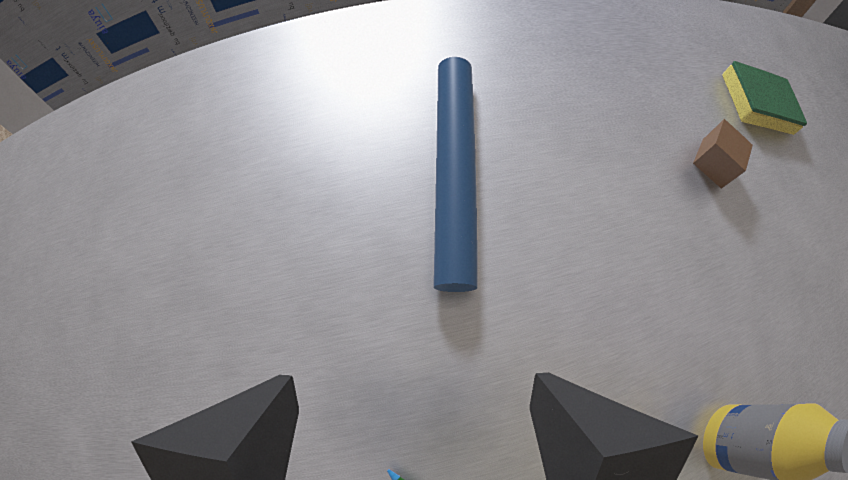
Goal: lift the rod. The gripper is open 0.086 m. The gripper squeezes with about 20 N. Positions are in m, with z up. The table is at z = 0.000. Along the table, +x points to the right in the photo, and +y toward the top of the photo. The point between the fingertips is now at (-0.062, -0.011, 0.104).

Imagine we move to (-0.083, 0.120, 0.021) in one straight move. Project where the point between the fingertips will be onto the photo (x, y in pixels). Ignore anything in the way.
(383, 171)

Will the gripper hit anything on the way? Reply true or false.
true
